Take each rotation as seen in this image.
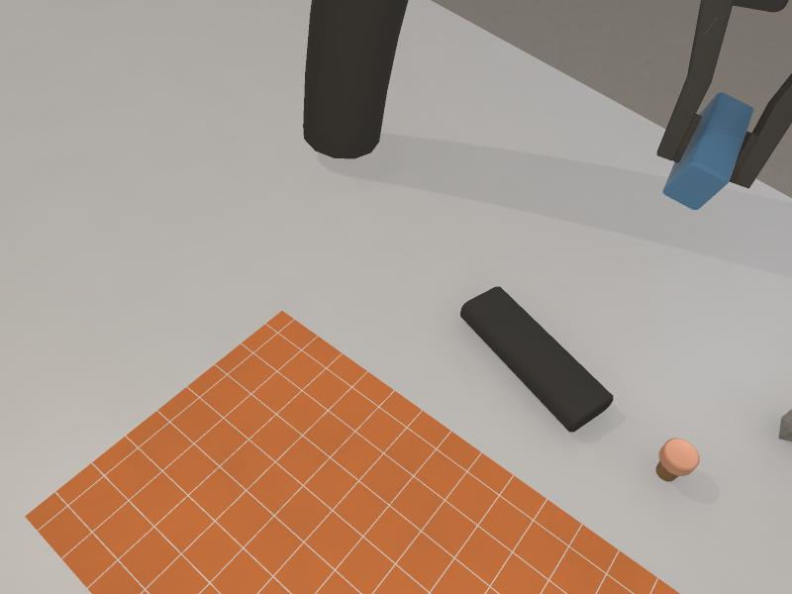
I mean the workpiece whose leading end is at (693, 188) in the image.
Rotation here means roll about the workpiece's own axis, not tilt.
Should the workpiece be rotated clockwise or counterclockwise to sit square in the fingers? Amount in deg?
Counterclockwise, 10°
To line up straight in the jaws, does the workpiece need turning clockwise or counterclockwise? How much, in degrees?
Counterclockwise, 10°
